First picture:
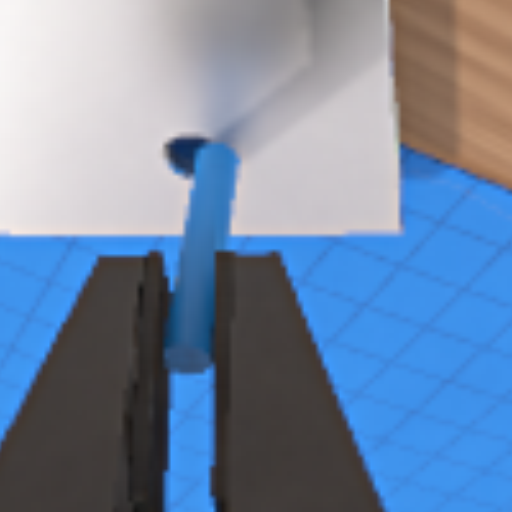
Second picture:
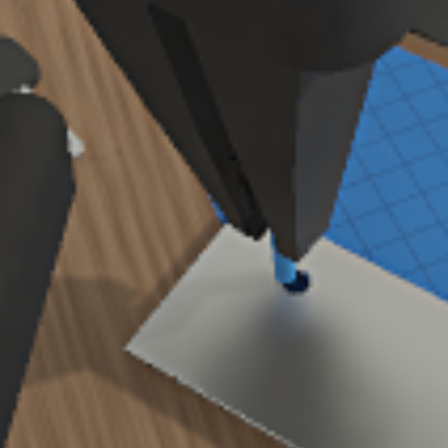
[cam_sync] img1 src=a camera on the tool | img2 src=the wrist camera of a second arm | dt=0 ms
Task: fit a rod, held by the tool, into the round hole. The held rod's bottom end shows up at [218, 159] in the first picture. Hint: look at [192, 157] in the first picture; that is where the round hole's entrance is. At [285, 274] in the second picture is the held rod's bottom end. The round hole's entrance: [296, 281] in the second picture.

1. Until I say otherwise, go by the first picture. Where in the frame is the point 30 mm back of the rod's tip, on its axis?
[188, 348]
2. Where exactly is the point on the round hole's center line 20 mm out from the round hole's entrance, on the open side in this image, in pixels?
[170, 277]
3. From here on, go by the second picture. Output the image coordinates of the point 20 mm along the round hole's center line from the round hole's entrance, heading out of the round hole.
[291, 238]
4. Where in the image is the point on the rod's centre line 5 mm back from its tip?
[284, 264]
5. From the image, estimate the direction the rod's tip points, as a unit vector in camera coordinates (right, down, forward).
[0.03, 0.59, 0.80]
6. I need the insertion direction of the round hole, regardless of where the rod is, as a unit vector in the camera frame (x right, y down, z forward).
[0.03, 0.59, 0.80]
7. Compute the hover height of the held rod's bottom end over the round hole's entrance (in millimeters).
0.2 mm
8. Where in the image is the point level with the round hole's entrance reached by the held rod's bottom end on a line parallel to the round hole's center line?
[285, 275]
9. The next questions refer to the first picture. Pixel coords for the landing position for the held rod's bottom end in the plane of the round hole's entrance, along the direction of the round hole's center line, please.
[218, 158]
